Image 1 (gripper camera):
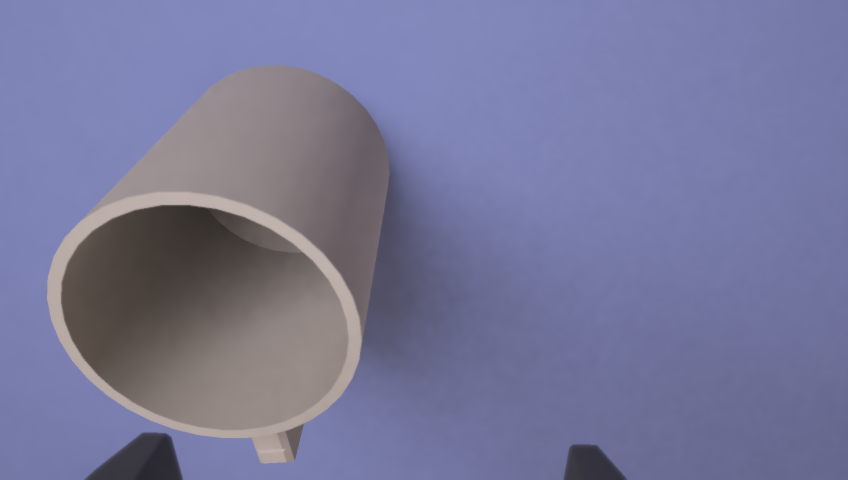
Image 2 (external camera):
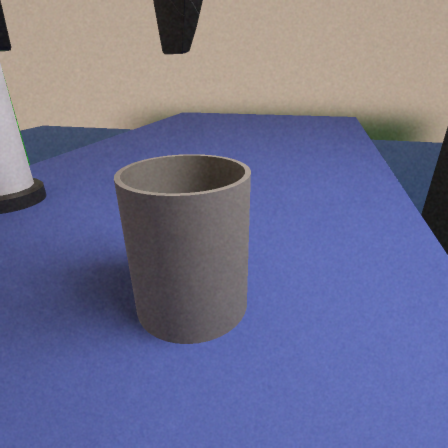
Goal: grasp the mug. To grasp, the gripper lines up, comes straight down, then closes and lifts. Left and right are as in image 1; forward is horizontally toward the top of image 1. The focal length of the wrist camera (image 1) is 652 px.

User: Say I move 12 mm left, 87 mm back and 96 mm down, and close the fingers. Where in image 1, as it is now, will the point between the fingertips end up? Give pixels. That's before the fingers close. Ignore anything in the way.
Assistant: [373, 411]

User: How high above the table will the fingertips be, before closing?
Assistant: 71 mm

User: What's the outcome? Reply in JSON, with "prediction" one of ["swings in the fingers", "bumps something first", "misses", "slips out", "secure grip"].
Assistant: {"prediction": "bumps something first"}

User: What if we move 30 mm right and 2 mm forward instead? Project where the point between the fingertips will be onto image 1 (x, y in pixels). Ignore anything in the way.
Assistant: [554, 462]

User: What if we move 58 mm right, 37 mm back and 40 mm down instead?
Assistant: [626, 440]

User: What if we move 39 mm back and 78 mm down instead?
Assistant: [401, 343]

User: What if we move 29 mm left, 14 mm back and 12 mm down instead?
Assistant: [231, 460]

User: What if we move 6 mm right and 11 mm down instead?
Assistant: [409, 418]

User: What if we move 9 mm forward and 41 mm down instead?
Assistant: [387, 279]
